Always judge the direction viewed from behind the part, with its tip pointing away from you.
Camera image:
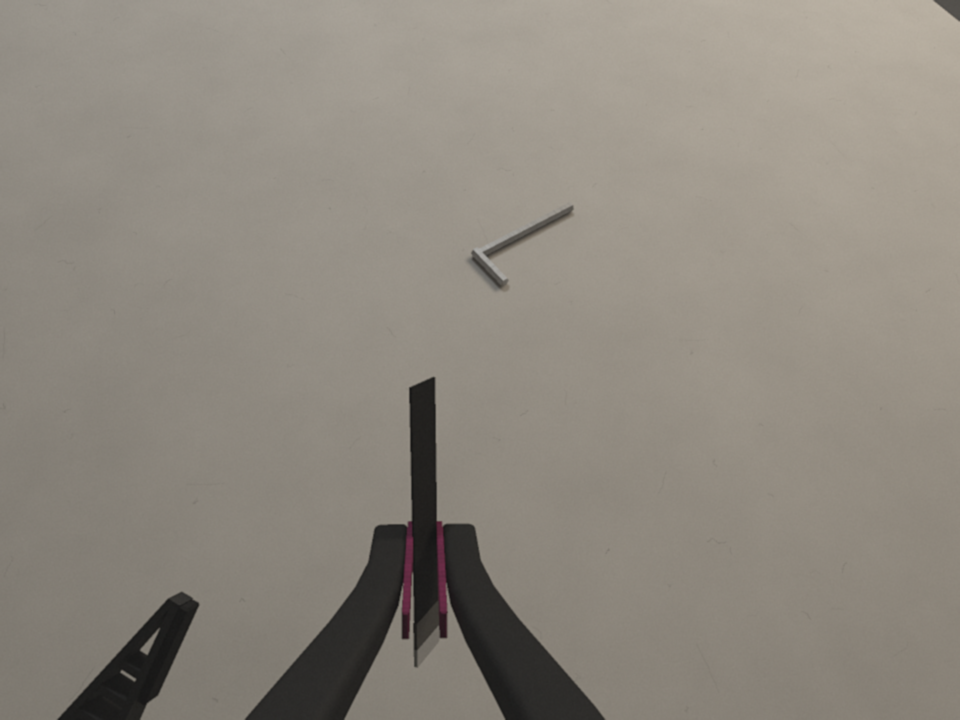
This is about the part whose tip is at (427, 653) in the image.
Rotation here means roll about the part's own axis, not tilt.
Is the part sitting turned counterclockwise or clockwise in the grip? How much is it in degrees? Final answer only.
Clockwise, 27°
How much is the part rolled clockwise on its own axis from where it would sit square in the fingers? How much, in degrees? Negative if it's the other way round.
+27
